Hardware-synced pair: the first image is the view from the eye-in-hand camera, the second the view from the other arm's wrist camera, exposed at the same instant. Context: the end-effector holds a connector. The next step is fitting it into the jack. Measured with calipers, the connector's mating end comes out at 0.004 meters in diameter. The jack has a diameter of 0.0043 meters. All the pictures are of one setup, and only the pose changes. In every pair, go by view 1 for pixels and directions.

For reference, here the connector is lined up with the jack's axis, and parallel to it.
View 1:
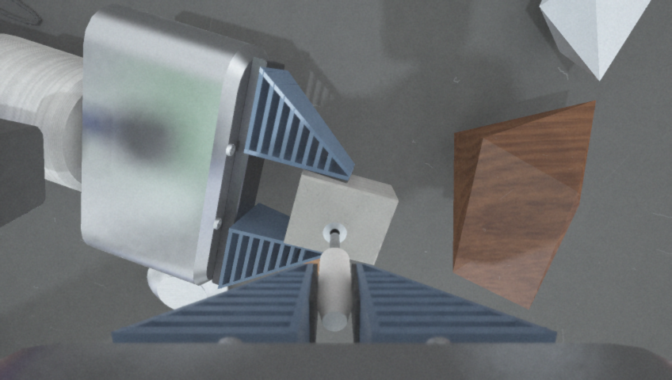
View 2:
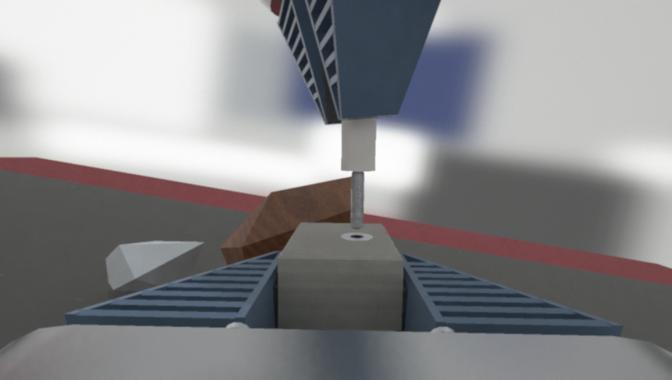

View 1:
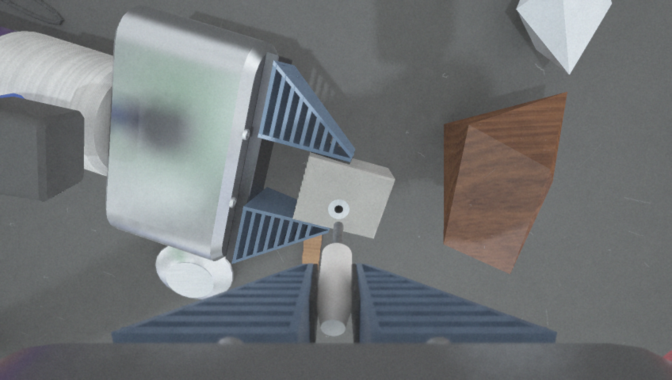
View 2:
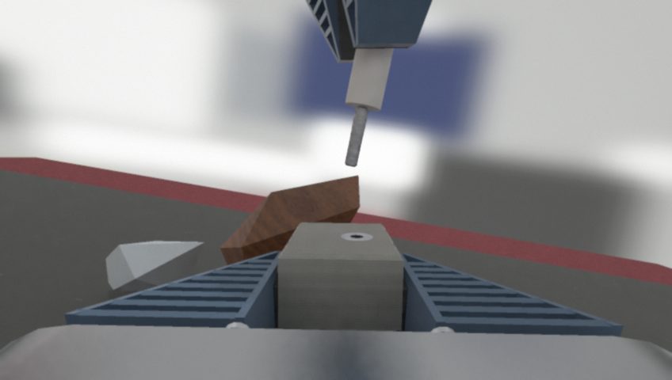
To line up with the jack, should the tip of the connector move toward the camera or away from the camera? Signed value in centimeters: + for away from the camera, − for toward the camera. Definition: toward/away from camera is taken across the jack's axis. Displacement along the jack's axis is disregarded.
0.28
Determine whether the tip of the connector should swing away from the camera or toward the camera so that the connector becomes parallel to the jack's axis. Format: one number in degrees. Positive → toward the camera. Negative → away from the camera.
-10
